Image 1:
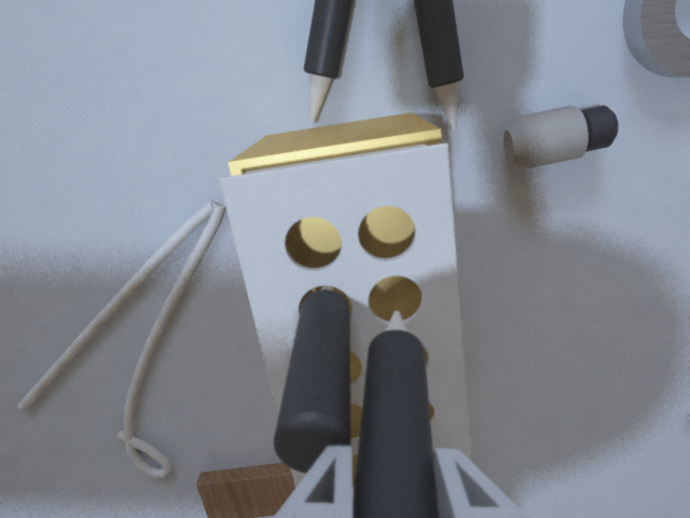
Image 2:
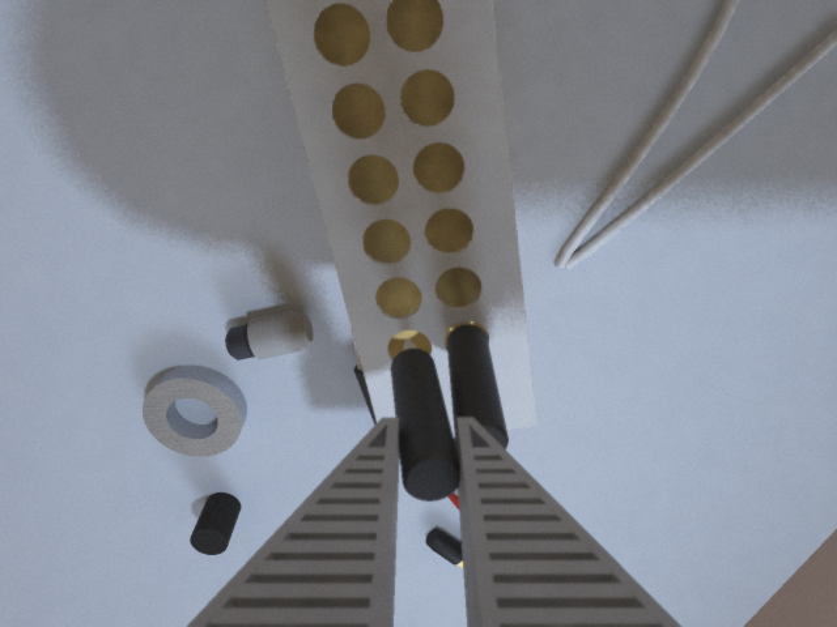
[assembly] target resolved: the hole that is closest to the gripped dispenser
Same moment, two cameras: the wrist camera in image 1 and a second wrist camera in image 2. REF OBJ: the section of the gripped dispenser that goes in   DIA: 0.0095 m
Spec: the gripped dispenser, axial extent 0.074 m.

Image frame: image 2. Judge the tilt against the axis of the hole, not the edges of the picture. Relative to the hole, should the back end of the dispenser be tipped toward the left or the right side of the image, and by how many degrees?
Toward the left side, 5 degrees
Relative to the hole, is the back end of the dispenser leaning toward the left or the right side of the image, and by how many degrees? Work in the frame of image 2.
Toward the right side, 5 degrees
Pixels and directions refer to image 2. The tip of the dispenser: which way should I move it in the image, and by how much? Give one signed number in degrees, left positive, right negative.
-5°
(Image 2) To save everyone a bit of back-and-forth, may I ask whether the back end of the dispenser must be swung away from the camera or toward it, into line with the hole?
Away
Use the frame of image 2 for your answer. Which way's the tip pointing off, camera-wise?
Away from the camera.
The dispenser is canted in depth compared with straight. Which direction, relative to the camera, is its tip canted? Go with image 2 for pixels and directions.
Away from the camera
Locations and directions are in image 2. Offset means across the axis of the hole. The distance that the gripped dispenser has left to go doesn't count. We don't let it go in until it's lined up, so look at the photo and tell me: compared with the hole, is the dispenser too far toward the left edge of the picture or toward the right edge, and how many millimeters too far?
Toward the left edge, 0.7 mm
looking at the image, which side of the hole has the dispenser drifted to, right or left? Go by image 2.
left
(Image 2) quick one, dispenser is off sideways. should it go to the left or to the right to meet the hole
to the right
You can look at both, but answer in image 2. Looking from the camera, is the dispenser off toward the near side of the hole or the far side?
Near side
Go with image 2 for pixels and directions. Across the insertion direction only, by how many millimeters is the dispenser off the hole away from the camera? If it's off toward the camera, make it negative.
-3.9 mm
